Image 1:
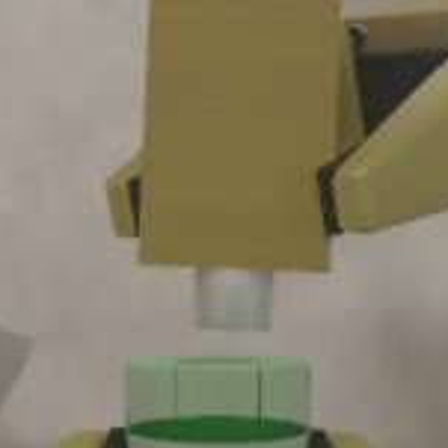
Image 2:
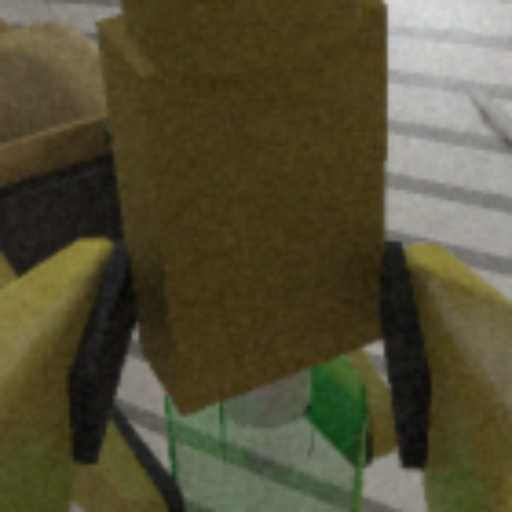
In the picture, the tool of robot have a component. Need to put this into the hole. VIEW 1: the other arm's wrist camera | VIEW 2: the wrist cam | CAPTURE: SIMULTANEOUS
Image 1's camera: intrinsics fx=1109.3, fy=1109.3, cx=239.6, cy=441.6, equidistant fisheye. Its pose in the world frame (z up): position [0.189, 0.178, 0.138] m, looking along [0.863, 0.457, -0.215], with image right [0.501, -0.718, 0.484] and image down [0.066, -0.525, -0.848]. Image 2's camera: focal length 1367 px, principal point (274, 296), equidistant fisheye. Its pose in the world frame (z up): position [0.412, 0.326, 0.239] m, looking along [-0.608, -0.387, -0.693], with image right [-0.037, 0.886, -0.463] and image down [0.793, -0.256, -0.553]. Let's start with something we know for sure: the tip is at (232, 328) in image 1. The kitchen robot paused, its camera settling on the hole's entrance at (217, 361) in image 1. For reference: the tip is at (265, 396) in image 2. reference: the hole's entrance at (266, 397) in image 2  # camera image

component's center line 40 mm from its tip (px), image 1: (244, 45)
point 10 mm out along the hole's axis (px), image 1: (218, 288)
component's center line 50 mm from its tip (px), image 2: (243, 37)
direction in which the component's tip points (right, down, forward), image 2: [0.04, 0.75, 0.66]
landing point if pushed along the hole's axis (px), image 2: (266, 421)
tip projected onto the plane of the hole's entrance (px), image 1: (232, 358)
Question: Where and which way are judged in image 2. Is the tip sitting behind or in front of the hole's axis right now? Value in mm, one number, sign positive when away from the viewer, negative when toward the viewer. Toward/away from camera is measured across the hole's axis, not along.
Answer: -4
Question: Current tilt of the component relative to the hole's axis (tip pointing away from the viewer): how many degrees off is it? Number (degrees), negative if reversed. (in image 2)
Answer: 1
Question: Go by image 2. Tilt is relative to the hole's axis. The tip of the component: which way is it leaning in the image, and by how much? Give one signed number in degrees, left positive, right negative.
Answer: -2°
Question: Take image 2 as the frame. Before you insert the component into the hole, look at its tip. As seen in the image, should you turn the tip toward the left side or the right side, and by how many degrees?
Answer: The left side, 2 degrees
